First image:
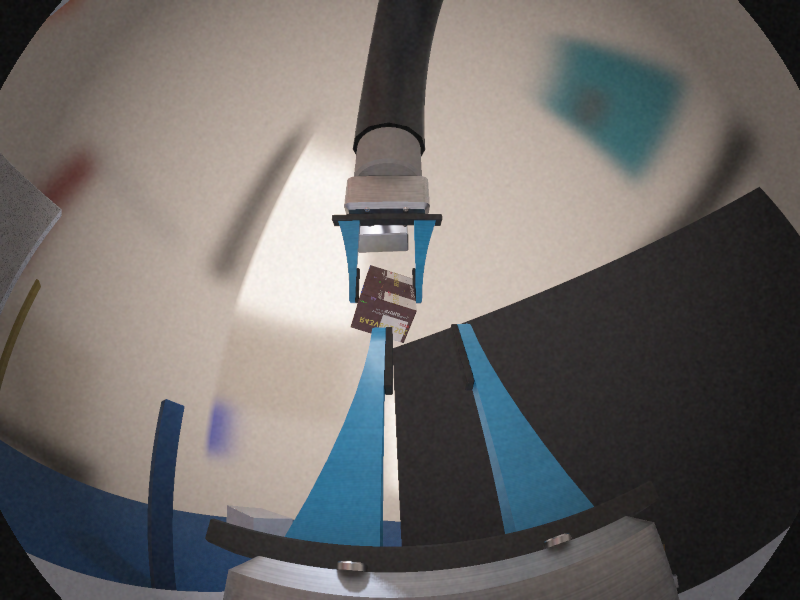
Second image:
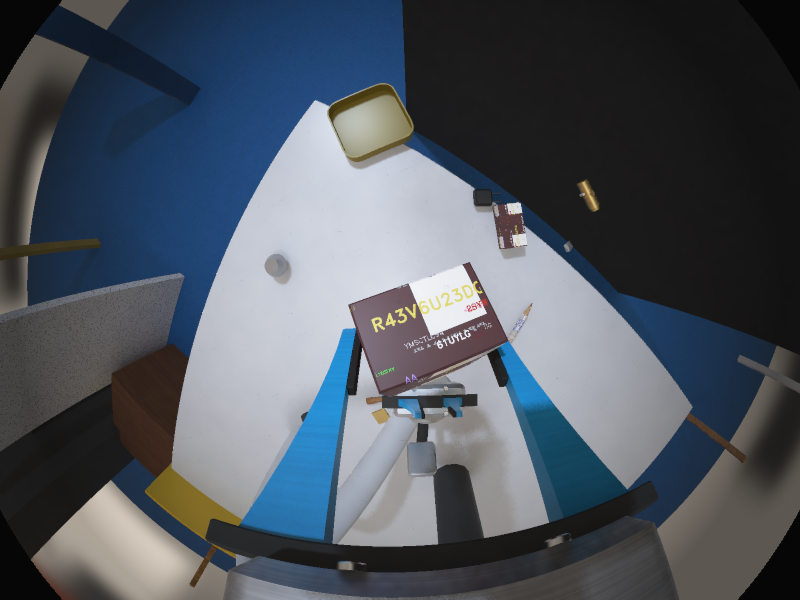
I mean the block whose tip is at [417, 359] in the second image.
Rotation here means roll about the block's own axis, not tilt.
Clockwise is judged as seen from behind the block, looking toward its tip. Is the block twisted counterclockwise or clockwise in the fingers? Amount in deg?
counterclockwise, 19°
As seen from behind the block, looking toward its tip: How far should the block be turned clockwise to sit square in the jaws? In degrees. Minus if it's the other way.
+19
